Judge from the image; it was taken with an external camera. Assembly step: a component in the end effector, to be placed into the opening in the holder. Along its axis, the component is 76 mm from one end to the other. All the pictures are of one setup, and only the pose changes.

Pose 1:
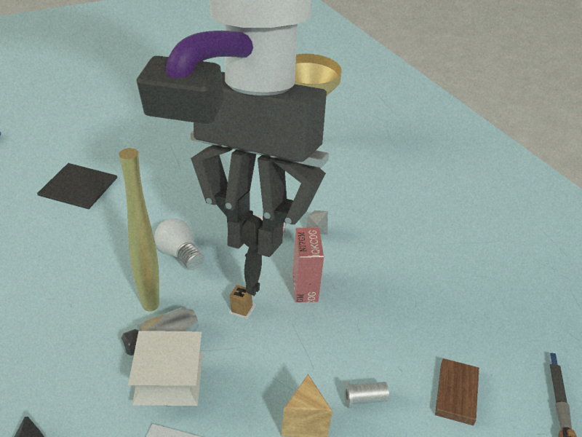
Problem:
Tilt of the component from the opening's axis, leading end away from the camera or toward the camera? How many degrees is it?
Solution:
Away, 5 degrees
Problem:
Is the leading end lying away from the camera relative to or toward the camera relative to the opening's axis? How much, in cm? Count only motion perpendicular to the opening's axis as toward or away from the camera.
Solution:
Toward, 0.30 cm
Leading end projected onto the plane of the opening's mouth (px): x=253, y=293
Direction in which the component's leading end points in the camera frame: [-0.05, 0.73, 0.68]
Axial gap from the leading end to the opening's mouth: 0.27 cm

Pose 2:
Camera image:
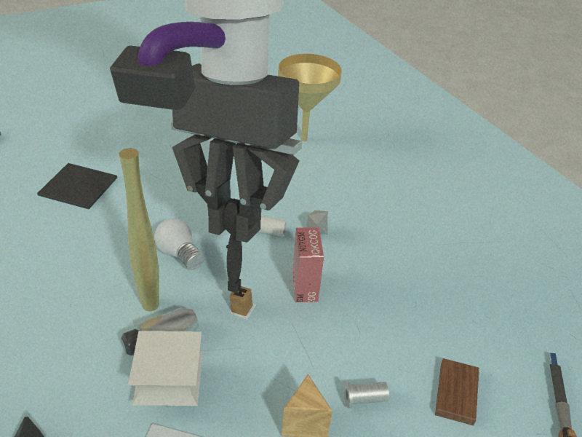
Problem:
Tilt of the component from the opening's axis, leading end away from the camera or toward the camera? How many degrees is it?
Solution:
Toward, 11 degrees
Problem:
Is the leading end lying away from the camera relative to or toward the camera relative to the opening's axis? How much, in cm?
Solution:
Away, 0.23 cm
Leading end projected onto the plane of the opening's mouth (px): x=234, y=290
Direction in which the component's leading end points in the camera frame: [-0.04, 0.88, 0.47]
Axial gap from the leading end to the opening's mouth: 0.15 cm

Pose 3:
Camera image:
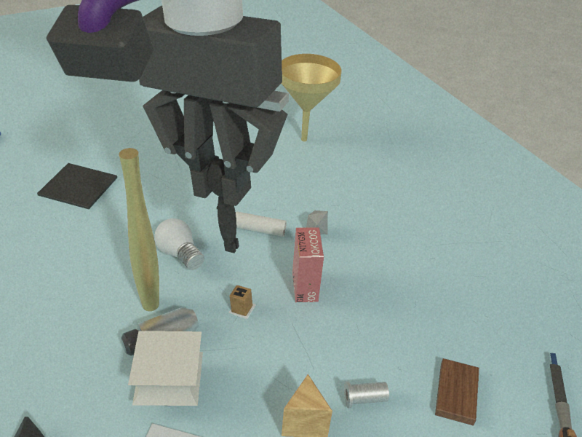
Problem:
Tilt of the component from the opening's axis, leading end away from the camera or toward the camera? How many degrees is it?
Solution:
Away, 1 degree
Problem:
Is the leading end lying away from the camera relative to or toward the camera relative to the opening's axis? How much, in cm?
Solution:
Toward, 0.38 cm
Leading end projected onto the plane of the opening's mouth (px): x=237, y=296
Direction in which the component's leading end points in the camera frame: [0.06, 0.76, 0.64]
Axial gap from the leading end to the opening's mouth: 4.86 cm

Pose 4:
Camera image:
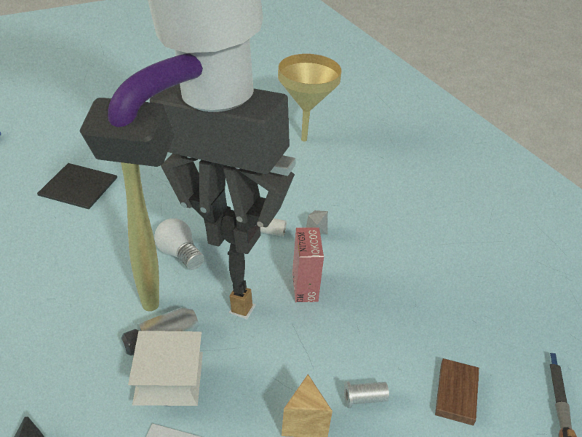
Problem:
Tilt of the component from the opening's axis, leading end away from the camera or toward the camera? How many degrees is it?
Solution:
0 degrees
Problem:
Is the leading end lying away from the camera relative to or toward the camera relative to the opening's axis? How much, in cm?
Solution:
0.00 cm
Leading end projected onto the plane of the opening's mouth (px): x=240, y=292
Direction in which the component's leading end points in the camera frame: [0.03, 0.78, 0.63]
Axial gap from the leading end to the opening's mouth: 0.23 cm

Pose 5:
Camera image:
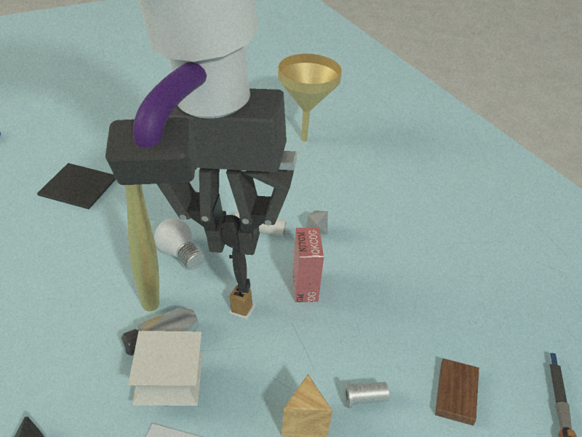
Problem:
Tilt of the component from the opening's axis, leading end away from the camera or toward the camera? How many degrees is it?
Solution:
Away, 5 degrees
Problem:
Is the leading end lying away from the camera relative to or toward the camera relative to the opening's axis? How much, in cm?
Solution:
Toward, 0.10 cm
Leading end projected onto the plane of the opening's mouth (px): x=245, y=292
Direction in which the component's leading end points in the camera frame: [0.09, 0.71, 0.70]
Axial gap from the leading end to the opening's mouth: 0.40 cm

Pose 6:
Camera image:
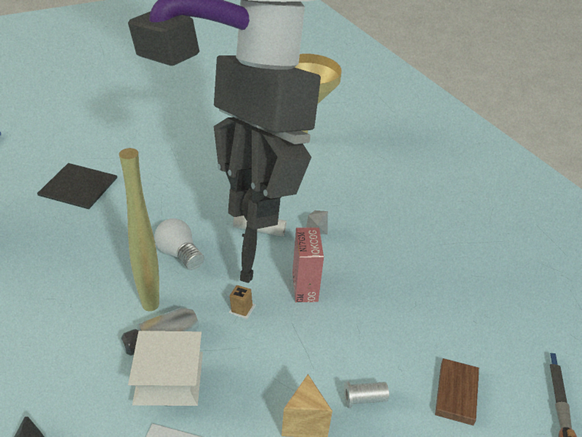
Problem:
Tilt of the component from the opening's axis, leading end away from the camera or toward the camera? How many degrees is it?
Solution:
Toward, 17 degrees
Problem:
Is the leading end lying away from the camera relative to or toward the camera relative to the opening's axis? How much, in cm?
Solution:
Away, 0.97 cm
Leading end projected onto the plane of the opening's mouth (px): x=246, y=282
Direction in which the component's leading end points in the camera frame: [-0.11, 0.93, 0.36]
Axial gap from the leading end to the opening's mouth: 0.25 cm

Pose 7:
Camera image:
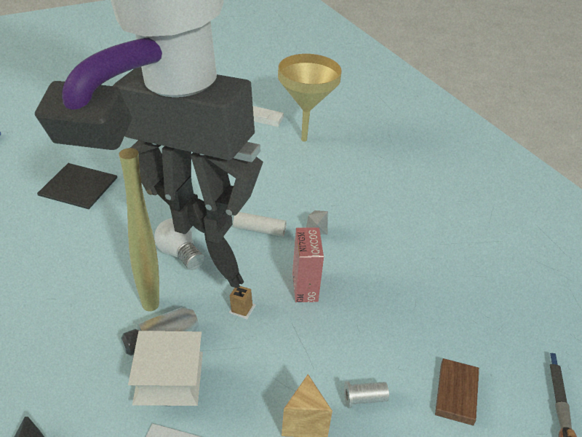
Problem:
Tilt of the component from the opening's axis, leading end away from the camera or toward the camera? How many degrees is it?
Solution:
Toward, 12 degrees
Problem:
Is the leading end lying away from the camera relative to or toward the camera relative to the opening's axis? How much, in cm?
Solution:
Toward, 0.47 cm
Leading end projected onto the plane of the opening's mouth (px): x=239, y=296
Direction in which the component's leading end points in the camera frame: [0.36, 0.81, 0.46]
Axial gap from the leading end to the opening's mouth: 1.34 cm

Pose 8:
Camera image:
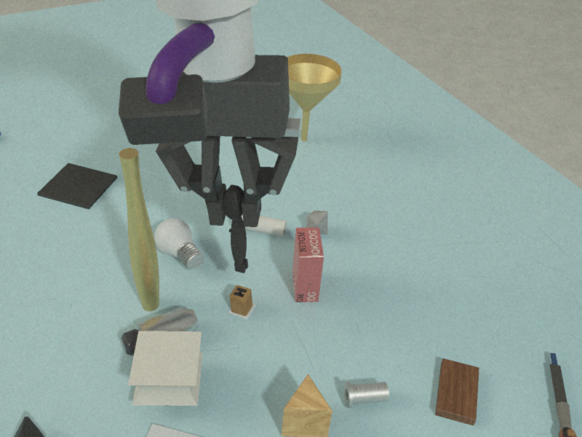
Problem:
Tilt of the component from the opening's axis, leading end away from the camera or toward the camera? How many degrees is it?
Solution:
0 degrees
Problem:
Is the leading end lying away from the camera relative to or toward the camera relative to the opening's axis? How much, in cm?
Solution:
Away, 0.38 cm
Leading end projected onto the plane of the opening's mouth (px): x=243, y=288
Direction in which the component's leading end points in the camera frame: [0.03, 0.78, 0.63]
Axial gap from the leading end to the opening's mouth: 2.05 cm
